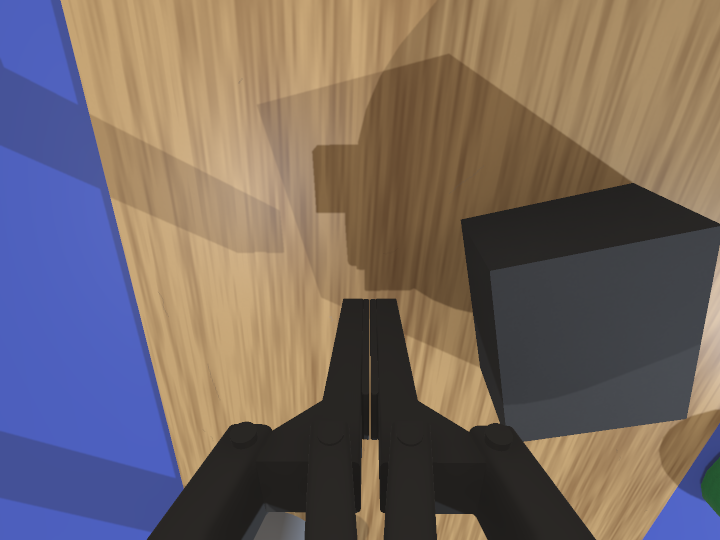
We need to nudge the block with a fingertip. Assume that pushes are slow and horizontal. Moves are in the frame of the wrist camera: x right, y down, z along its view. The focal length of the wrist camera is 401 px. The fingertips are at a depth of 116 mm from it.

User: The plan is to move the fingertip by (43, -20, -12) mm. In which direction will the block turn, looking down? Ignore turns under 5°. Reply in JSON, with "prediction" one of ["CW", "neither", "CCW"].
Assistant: {"prediction": "CW"}

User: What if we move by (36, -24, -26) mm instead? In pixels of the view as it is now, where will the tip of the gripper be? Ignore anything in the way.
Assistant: (531, 225)

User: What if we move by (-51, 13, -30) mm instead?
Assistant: (137, 398)
